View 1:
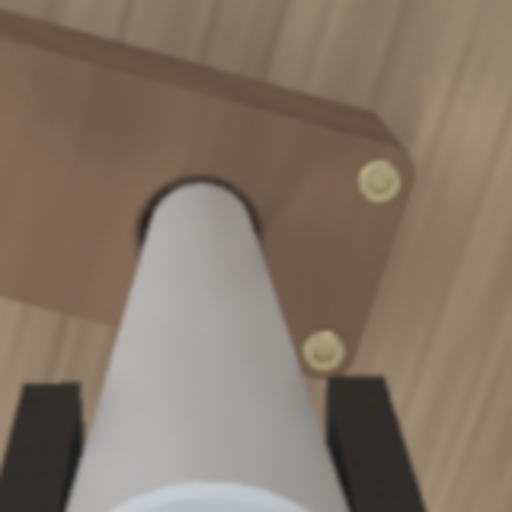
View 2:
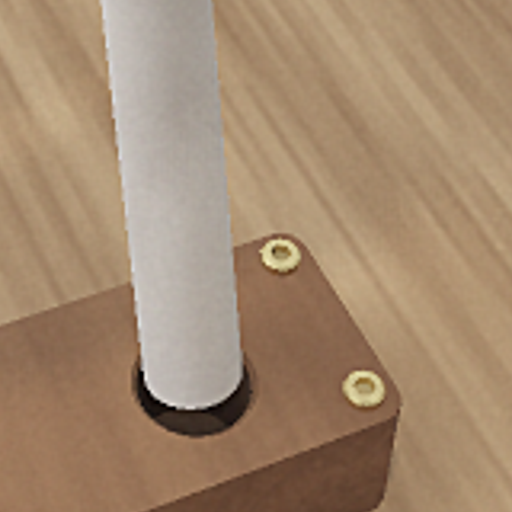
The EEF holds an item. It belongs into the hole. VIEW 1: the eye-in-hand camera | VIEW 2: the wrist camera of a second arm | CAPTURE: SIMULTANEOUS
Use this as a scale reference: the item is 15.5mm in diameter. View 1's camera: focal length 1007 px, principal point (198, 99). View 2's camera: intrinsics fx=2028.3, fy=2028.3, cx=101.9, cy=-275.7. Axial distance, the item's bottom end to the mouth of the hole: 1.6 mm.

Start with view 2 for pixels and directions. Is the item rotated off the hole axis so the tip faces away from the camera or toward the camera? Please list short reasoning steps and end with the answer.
Tip at (192, 371)
50 mm back along its center line: (168, 120)
If it were straight, that would be at (211, 152)
The difference has a component of 32.3 px away from the camera
At about 5.18 px/mm, that's 32.3 / 5.18 = 6.2 mm
Its back end leans asin(6.2 / 50) = 7° that way, so its tip points toward the camera
Final answer: toward
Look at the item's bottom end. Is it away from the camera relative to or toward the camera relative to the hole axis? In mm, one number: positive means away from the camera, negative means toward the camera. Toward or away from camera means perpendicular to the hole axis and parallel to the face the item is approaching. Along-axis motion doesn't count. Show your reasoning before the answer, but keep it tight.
View 2: tip at (192, 371), hole at (194, 382)
View 1: tip at (201, 235), hole at (198, 237)
Let g be the gap along the axis, d the offset away from view 2's camera, and s the offset to the right in view 2
s ≈ -0.4 mm
In view 2 it looks 1.7 mm out along the axis: 0.59 g + 0.81 d = 1.7
In view 1 it looks -0.3 mm out along the axis: 0.35 g - 0.65 d + 0.68 s = -0.3
Solving: g = 1.6 mm, d = 0.9 mm
Final answer: 0.9
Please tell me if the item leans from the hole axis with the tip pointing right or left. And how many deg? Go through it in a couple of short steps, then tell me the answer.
Tip at (192, 371)
50 mm back along its center line: (168, 120)
If it were straight, that would be at (211, 152)
The difference has a component of 46.1 px left
At about 6.94 px/mm, that's 46.1 / 6.94 = 6.6 mm
Its back end leans asin(6.6 / 50) = 8° that way, so its tip points right
Final answer: right, 8°
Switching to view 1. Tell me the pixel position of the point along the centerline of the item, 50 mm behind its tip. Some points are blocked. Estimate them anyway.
(202, 318)
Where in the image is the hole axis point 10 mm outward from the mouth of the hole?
(198, 262)
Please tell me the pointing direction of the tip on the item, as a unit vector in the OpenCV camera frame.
[0.00, -0.03, 1.00]
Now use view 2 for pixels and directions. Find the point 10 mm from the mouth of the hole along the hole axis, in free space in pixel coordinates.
(197, 342)
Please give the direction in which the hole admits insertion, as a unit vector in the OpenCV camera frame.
[-0.03, 0.81, 0.59]
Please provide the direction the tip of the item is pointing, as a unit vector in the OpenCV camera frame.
[0.09, 0.88, 0.47]
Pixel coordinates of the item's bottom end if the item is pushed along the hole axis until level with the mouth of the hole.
(192, 377)
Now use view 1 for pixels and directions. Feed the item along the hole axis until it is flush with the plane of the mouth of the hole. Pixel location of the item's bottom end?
(200, 231)
